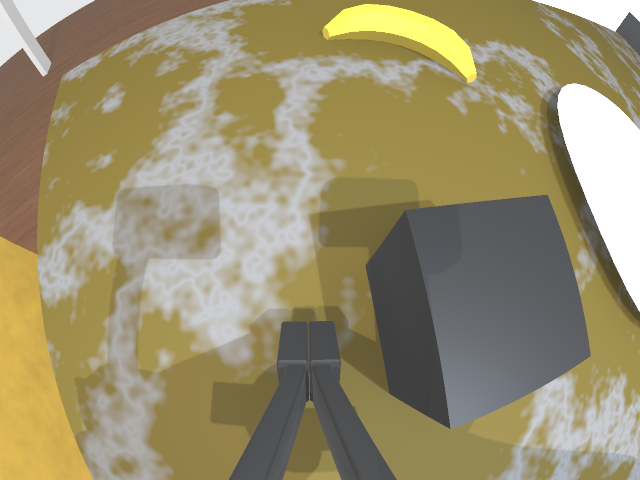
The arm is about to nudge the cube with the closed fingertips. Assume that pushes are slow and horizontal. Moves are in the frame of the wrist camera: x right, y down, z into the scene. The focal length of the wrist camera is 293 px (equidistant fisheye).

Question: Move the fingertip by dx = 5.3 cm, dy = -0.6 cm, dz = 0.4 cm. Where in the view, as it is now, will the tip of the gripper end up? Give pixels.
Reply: (436, 319)

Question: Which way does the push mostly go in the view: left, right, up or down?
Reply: right

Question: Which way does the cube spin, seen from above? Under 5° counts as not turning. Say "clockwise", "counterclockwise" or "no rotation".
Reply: no rotation

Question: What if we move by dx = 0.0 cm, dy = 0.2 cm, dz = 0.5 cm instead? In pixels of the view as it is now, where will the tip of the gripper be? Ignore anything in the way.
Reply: (308, 342)

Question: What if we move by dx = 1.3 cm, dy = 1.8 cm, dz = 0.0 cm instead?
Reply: (340, 382)

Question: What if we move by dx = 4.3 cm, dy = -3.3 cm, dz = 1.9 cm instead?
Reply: (406, 253)
